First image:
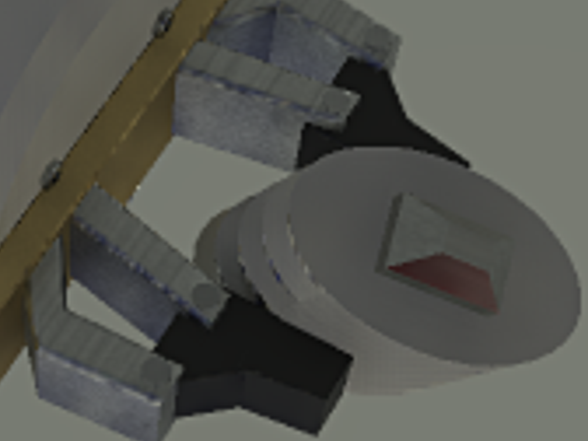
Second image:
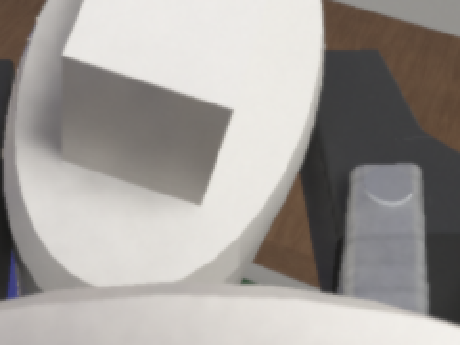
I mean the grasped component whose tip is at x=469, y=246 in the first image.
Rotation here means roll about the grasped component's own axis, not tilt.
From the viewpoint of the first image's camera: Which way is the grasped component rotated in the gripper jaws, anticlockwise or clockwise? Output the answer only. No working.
anticlockwise
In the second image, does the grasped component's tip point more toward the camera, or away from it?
away
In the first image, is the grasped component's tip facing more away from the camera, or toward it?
toward
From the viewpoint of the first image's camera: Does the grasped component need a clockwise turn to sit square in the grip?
yes
